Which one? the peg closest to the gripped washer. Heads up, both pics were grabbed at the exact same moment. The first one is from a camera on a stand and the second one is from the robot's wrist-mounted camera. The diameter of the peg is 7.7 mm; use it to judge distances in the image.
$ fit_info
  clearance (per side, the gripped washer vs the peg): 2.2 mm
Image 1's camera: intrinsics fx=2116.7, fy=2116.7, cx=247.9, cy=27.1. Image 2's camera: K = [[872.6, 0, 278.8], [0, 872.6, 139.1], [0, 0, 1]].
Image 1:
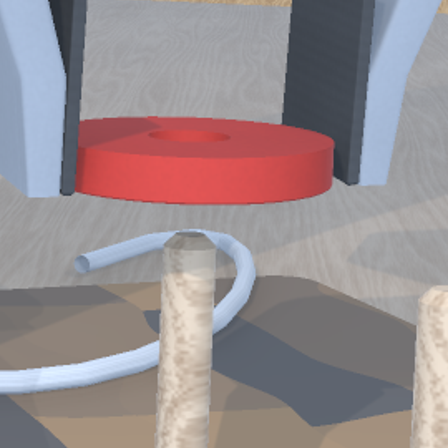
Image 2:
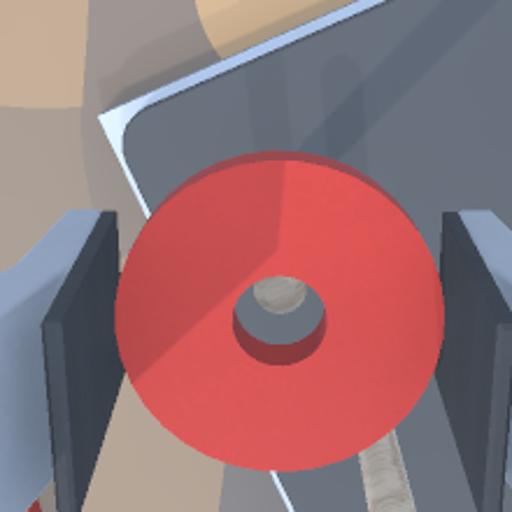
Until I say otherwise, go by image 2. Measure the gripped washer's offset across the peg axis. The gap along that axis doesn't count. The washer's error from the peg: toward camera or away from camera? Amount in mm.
Toward camera, 1.5 mm.
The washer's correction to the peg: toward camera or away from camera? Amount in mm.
Away from camera, 1.5 mm.
